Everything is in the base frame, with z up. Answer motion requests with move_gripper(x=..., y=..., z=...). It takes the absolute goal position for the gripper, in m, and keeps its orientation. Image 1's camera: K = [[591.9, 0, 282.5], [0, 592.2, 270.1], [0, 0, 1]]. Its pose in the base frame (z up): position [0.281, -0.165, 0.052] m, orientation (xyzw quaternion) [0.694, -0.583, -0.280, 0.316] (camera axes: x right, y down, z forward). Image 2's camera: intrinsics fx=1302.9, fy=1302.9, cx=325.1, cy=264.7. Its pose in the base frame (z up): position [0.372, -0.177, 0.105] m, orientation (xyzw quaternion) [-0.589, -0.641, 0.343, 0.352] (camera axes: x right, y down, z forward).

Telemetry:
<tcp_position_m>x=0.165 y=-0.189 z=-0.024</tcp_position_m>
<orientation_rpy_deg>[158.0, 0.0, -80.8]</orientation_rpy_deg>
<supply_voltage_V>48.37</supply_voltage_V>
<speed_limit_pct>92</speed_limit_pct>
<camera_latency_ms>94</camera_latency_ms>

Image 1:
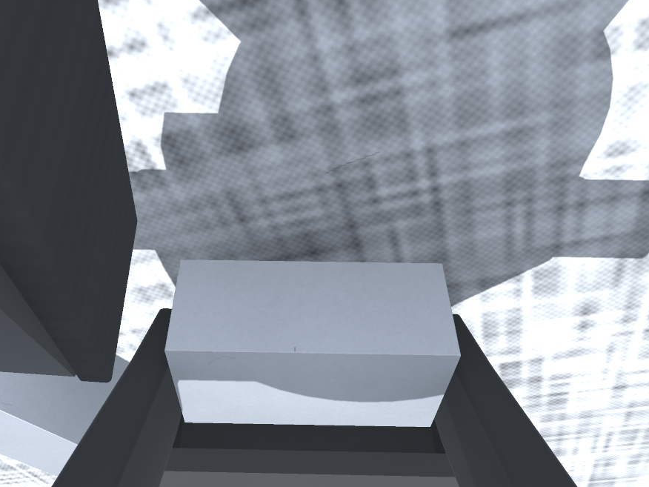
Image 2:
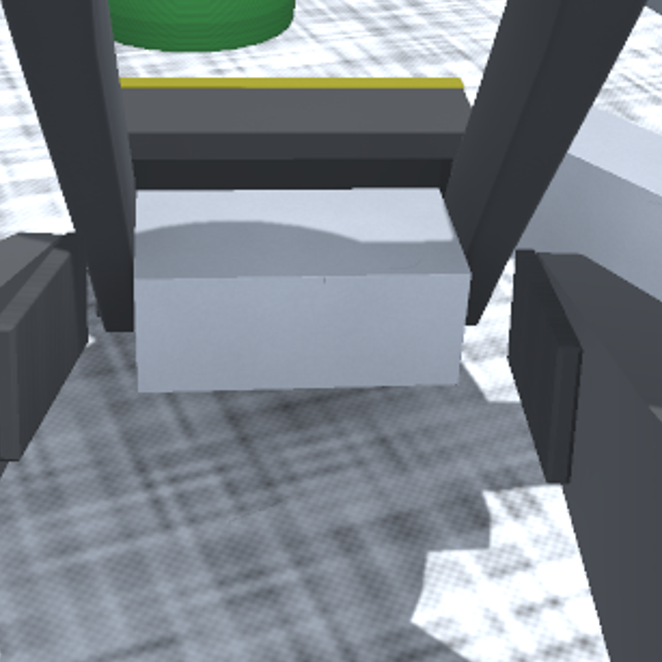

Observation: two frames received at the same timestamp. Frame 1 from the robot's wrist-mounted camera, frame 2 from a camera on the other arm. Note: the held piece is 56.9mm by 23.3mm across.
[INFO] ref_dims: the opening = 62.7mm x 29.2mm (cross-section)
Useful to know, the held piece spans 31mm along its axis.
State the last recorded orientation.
[158.0, 0.0, -80.8]
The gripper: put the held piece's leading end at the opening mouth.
move_gripper(x=0.163, y=-0.190, z=-0.022)
